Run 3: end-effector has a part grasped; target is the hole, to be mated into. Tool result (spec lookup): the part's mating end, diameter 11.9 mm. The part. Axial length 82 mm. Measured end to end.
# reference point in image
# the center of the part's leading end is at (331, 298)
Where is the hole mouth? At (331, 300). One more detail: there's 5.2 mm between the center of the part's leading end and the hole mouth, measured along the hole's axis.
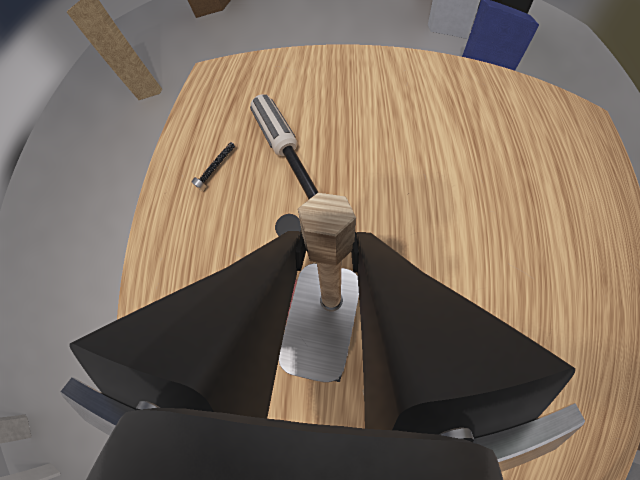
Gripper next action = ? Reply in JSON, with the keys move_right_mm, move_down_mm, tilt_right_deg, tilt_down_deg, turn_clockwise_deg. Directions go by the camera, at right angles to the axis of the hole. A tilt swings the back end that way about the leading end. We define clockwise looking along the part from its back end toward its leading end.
{"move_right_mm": 0.0, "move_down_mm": 0.0, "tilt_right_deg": 0, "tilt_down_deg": 10, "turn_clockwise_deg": 0}

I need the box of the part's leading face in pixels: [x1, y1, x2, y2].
[321, 290, 340, 307]

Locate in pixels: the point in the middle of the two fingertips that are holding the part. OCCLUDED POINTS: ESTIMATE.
(329, 239)

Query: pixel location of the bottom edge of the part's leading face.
(331, 307)

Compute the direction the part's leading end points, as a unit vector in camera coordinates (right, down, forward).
[0.06, 0.57, 0.82]

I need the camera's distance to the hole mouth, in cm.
17.1 cm

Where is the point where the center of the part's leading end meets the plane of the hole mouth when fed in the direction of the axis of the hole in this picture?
(331, 300)

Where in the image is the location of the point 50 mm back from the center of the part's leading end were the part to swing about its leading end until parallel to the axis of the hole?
(329, 274)

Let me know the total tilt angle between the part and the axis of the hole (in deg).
10 deg
